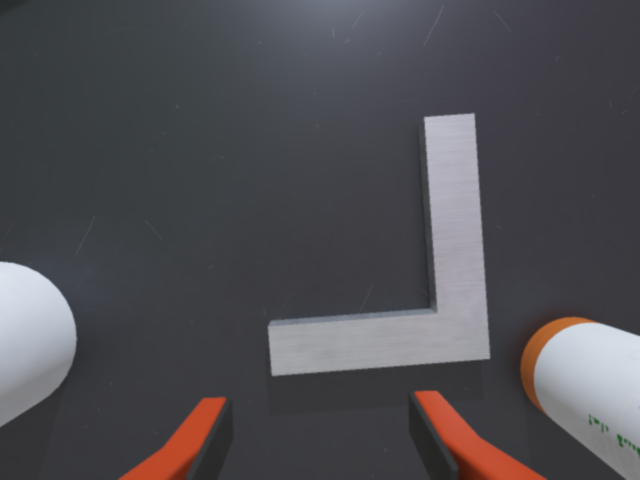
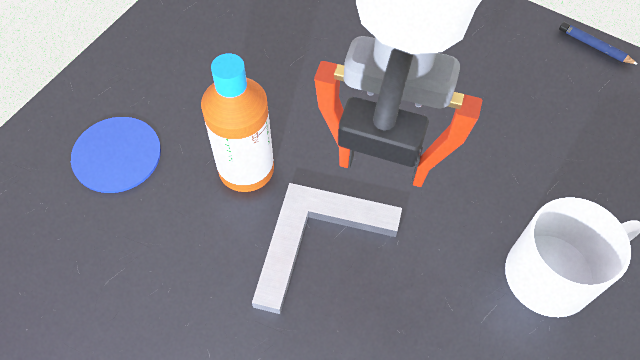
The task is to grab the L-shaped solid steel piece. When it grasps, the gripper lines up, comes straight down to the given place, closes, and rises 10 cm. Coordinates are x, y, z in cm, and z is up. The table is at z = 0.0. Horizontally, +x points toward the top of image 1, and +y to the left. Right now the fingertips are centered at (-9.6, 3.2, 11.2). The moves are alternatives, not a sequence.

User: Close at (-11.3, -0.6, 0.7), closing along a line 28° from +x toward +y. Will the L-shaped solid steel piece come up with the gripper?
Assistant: No.

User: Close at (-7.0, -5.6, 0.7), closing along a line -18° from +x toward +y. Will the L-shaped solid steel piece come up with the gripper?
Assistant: No
